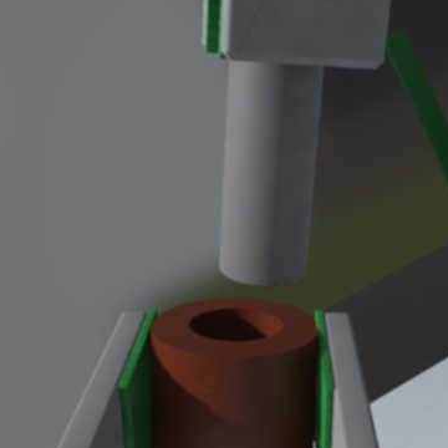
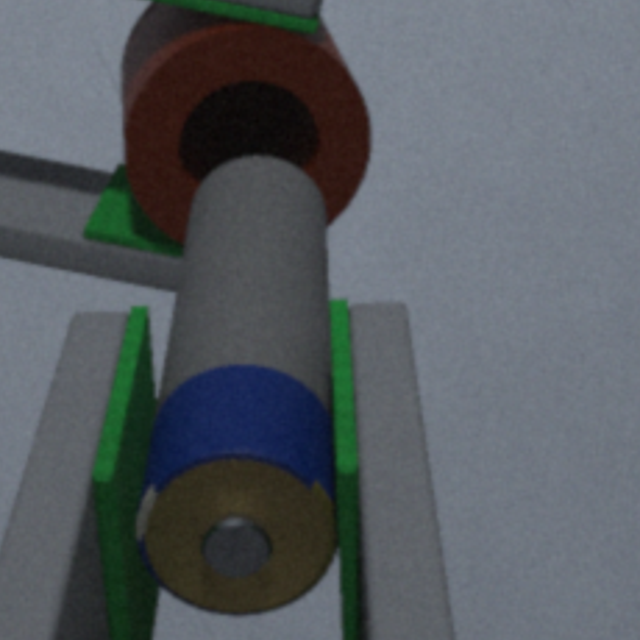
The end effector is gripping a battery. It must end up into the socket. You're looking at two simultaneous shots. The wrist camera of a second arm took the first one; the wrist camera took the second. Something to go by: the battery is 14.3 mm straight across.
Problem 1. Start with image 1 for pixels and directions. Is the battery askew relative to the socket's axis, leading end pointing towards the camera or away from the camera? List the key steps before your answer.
If it were straight, the battery would be seen about 75° from end-on
It's seen about 67° from end-on
Its rear end leans 75 - 67 = 8° towards the camera, so its leading end points away from the camera
So: Away

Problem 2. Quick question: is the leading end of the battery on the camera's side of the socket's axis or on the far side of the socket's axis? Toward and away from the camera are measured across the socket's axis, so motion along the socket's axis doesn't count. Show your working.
Image 1: leading end at (262, 270), socket at (236, 323)
Image 2: leading end at (258, 216), socket at (249, 146)
Let g be the gap along the axis, d the offset away from image 1's camera, and s the offset to the right in image 1
s ≈ 4.2 mm
In image 1 it looks 8.7 mm out along the axis: 0.94 g + 0.34 d - 0.01 s = 8.7
In image 2 it looks -1.0 mm across the axis (right is positive): 0.92 d - 0.38 s = -1.0
Solving: g = 9.1 mm, d = 0.6 mm
So: Far side

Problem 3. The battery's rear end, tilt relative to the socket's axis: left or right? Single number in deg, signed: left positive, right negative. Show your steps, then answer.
Leading end at (262, 270)
30 mm back along its center line: (274, 88)
If it were straight, that would be at (267, 87)
The difference has a component of 6.8 px right
At about 6.37 px/mm, that's 6.8 / 6.37 = 1.1 mm
Its rear end leans asin(1.1 / 30) = 2° that way, so its leading end points left
So: -2

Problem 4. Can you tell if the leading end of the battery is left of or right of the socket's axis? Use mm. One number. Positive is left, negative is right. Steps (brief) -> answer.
Leading end at (262, 270), socket at (236, 323)
Gap along the axis ≈ 9.1 mm
Pushed straight in, it lands at (260, 322)
Its miss has a component of 24.9 px right
Scale that way ≈ 5.97 px/mm
Offset = 24.9 / 5.97 = 4.2 mm
So: -4.2
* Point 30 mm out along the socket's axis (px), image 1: (240, 143)
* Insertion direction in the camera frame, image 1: [-0.03, 0.99, 0.12]
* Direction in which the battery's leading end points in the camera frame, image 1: [-0.07, 0.96, 0.25]
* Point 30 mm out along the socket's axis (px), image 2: (284, 275)
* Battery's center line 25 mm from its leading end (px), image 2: (249, 345)
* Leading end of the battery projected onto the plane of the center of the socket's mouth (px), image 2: (249, 181)
